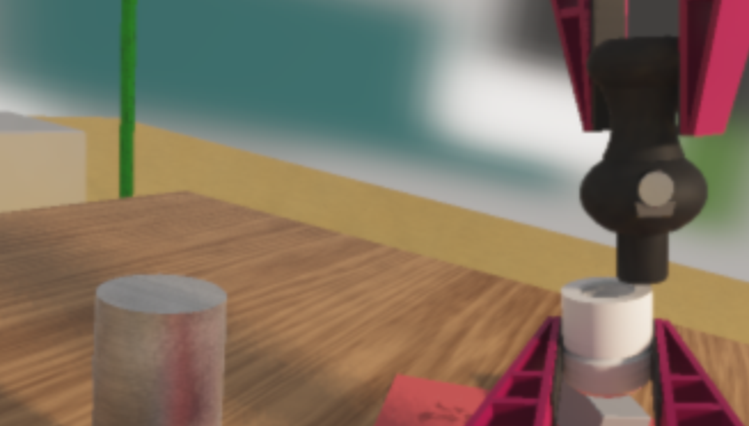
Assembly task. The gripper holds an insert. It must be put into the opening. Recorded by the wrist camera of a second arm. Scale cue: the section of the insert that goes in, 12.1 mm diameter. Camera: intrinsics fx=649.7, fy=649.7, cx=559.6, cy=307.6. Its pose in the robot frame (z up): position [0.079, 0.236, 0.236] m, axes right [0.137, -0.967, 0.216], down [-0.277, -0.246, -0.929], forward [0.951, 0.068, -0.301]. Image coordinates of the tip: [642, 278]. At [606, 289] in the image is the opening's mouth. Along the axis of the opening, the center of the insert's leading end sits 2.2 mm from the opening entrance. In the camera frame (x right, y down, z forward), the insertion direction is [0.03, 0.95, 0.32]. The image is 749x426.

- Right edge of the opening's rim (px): [632, 289]
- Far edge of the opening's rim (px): [606, 281]
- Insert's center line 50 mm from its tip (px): [643, 50]
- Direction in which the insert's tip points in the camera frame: [0.03, 0.95, 0.32]
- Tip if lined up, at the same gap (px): [606, 280]
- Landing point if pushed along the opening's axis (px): [642, 287]
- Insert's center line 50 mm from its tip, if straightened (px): [643, 50]

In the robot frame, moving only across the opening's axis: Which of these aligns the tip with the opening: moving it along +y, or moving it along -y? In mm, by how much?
+y, 8 mm

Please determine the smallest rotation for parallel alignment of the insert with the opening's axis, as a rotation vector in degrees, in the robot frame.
[0, 0, 0]

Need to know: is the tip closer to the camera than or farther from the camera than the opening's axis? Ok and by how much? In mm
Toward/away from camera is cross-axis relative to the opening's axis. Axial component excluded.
Farther, 2 mm

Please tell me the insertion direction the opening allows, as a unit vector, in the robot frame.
[0.05, -0.24, -0.97]

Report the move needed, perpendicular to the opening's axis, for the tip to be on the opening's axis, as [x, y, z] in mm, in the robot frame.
[-1.9, 8.1, -2.1]
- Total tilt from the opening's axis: 0°
